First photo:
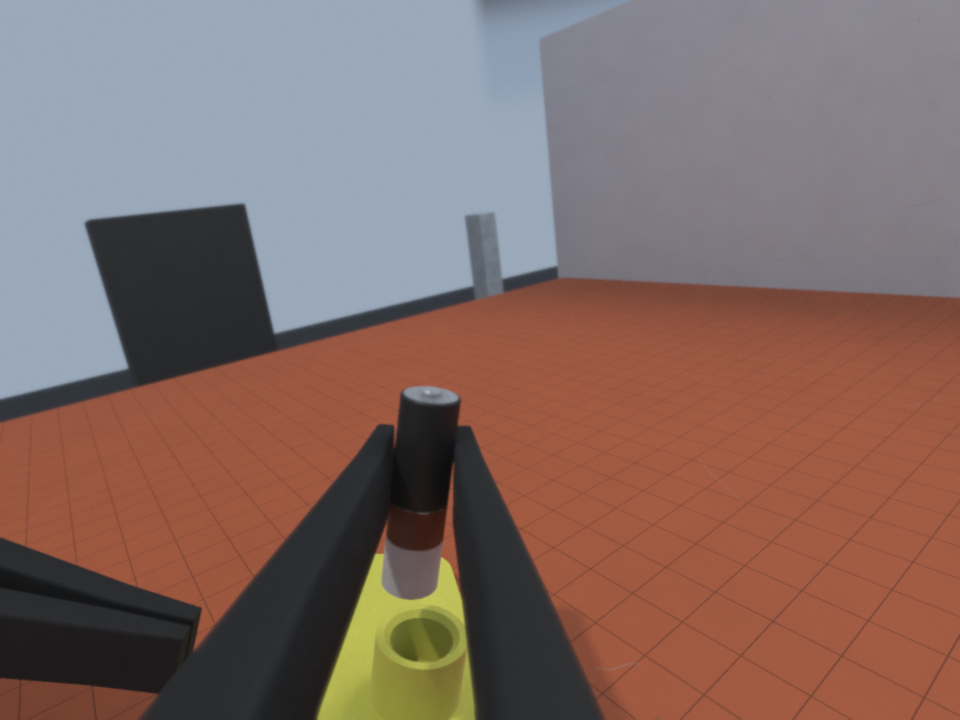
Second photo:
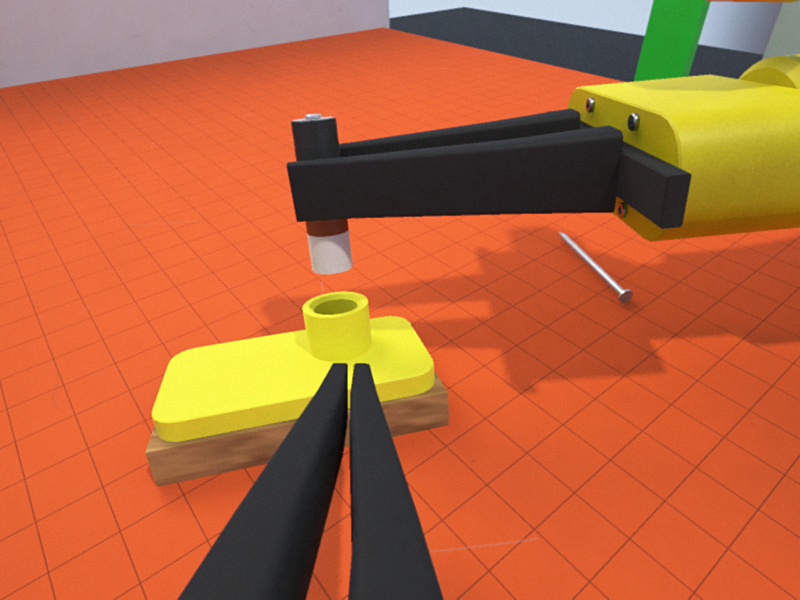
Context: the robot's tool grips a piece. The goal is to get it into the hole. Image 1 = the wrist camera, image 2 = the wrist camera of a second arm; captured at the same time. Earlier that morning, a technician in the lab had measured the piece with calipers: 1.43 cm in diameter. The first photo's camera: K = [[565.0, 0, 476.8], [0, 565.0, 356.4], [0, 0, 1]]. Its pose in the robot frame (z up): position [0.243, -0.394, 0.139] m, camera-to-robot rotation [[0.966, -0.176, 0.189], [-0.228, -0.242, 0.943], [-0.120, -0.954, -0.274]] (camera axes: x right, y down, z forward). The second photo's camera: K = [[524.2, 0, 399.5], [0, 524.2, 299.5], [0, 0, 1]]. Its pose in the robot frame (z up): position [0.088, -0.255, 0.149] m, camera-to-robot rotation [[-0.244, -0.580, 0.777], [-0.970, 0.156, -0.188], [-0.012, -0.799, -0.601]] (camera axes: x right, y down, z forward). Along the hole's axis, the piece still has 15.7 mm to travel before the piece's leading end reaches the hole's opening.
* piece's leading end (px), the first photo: (409, 582)
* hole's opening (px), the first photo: (422, 634)
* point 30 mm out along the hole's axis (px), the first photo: (435, 530)
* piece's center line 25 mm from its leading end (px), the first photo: (419, 492)
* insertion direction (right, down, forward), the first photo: [-0.13, 0.97, 0.22]
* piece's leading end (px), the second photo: (332, 268)
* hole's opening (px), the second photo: (335, 303)
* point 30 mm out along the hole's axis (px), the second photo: (324, 225)
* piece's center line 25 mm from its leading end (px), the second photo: (323, 197)
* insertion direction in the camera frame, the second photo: [0.07, 0.92, 0.39]
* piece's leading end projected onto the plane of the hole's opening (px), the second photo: (338, 308)
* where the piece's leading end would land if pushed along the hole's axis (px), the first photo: (403, 636)

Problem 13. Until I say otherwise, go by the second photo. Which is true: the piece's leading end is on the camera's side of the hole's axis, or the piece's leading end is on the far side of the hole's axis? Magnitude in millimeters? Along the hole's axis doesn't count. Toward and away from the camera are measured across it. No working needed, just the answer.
5 mm to the camera's side

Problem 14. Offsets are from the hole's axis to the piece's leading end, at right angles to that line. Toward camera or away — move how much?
5 mm away from the camera.
